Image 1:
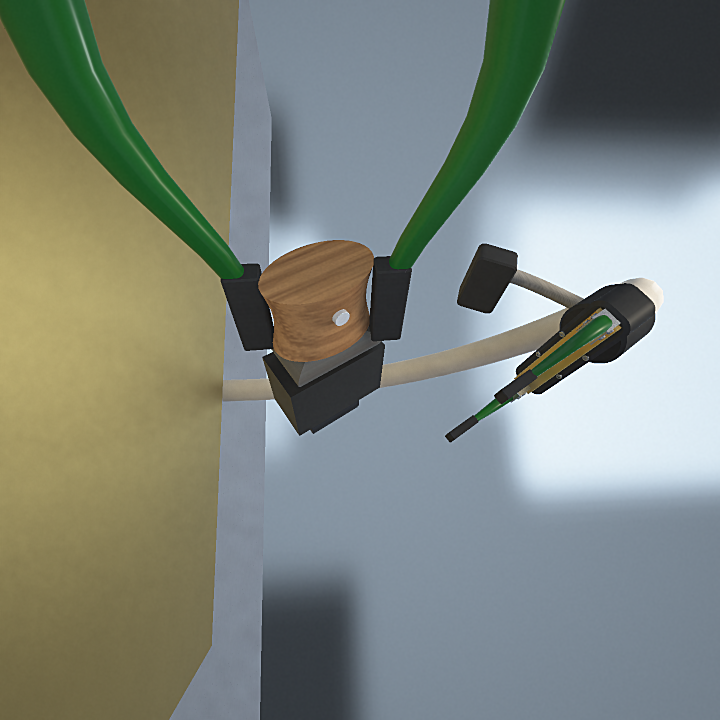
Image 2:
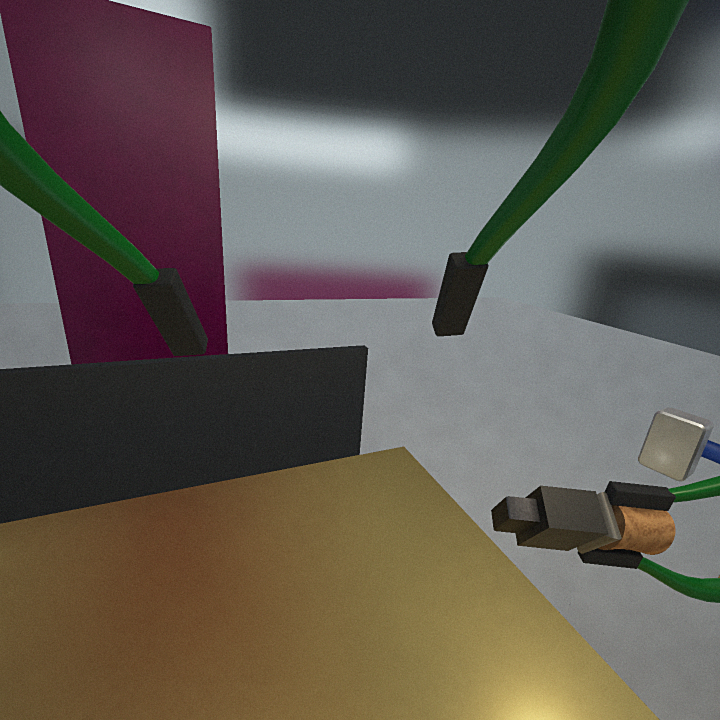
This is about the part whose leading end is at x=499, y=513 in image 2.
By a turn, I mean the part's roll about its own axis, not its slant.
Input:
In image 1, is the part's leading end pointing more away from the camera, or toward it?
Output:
Away
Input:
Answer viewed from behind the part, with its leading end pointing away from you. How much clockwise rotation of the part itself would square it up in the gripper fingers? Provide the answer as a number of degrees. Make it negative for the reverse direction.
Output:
29
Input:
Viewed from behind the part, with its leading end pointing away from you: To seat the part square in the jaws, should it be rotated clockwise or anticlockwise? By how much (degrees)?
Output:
Clockwise, 29°
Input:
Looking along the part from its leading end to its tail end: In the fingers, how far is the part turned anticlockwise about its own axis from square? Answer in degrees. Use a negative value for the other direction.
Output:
-29
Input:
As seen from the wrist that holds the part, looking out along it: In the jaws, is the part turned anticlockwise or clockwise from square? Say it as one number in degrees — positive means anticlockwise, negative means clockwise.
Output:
29
